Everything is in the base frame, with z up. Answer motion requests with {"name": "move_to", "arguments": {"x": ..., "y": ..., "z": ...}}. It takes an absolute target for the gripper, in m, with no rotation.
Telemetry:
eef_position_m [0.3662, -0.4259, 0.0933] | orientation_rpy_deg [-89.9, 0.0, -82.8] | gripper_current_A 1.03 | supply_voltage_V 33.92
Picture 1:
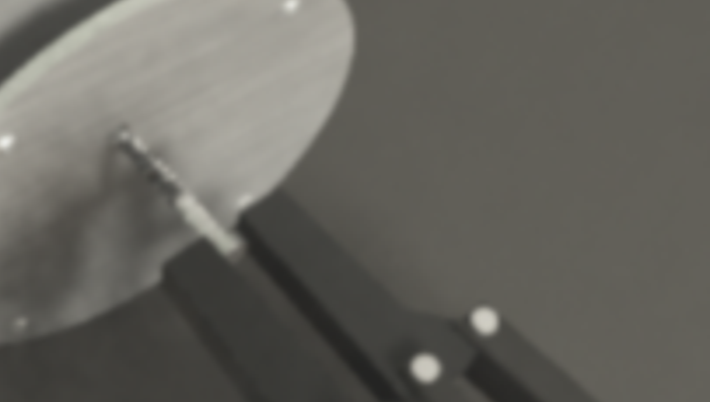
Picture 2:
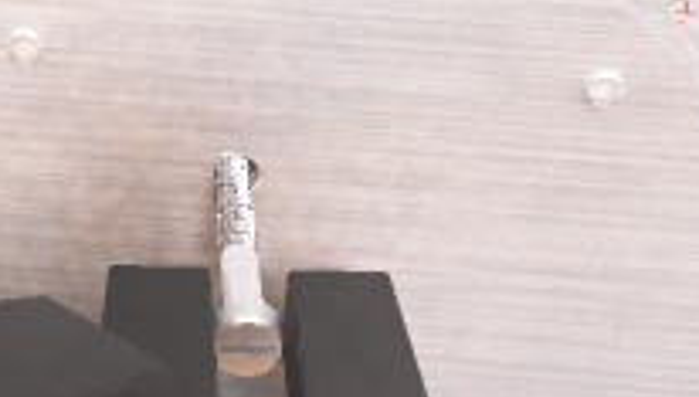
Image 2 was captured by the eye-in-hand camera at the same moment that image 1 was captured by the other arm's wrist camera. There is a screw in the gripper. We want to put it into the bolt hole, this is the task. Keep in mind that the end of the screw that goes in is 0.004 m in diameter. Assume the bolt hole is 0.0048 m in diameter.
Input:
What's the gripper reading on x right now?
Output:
0.3662
